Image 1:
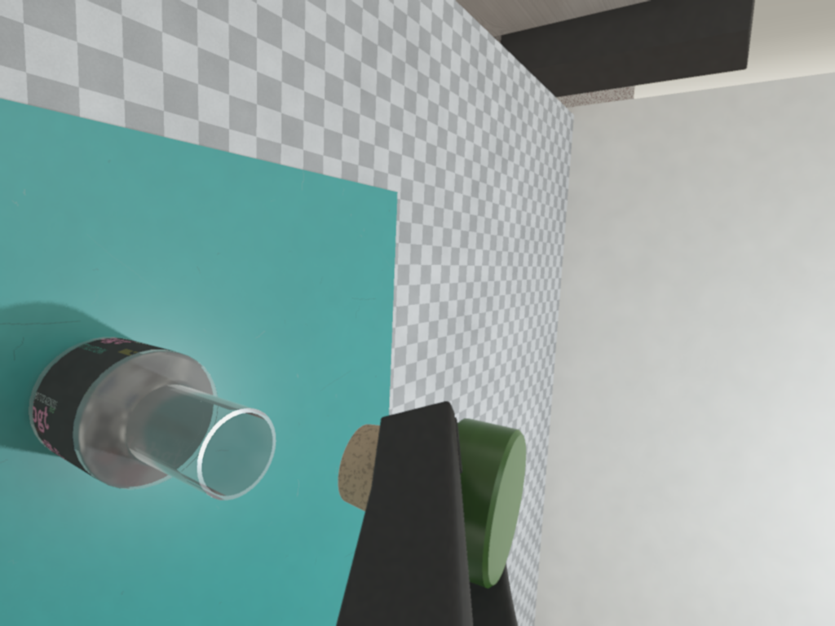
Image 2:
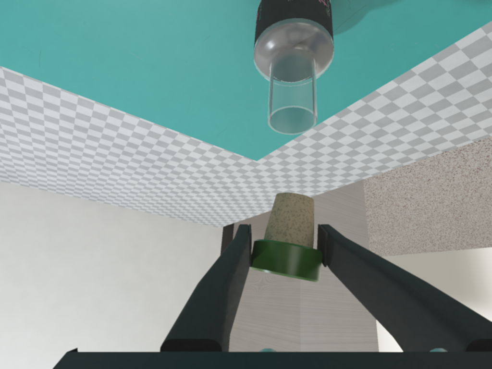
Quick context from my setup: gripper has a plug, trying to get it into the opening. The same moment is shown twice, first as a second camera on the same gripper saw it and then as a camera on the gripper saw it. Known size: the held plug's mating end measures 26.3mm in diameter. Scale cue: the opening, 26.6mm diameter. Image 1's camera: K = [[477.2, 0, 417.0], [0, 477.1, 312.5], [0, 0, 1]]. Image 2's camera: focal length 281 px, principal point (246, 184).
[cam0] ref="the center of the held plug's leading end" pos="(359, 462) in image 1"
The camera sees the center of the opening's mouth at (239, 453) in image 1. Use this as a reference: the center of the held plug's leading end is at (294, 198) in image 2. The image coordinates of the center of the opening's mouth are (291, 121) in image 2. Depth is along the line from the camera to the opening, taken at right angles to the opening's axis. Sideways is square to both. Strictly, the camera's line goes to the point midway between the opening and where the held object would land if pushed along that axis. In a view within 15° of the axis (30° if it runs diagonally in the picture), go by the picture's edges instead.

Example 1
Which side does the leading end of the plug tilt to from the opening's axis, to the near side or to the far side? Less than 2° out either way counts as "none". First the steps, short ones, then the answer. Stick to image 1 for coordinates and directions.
Leading end at (359, 462)
30 mm back along its center line: (461, 492)
If it were straight, that would be at (454, 495)
The difference has a component of 7.7 px to the far side
At about 1.69 px/mm, that's 7.7 / 1.69 = 4.6 mm
Its rear end leans asin(4.6 / 30) = 9° that way, so its leading end points to the near side
Answer: Near side
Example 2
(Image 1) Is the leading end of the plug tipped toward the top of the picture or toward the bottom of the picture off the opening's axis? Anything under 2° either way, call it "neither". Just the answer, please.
Down
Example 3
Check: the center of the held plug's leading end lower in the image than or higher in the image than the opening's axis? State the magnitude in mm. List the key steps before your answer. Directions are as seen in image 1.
Leading end at (359, 462), opening at (239, 453)
Gap along the axis ≈ 45.2 mm
Pushed straight in, it lands at (254, 425)
Its miss has a component of 31.6 px toward the top of the picture
Scale that way ≈ 3.29 px/mm
Offset = 31.6 / 3.29 = 9.6 mm
Answer: 9.6 mm higher
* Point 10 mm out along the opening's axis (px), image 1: (259, 462)
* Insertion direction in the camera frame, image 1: [-0.83, -0.10, 0.54]
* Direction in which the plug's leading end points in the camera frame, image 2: [0.19, -0.95, 0.27]
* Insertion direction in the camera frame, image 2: [0.07, -0.92, 0.38]
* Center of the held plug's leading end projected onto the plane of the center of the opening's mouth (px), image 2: (295, 130)
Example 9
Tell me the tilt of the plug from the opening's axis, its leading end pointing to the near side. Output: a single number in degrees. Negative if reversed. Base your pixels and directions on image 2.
+5
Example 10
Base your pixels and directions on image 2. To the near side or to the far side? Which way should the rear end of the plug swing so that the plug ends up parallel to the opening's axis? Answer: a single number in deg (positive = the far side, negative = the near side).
-5
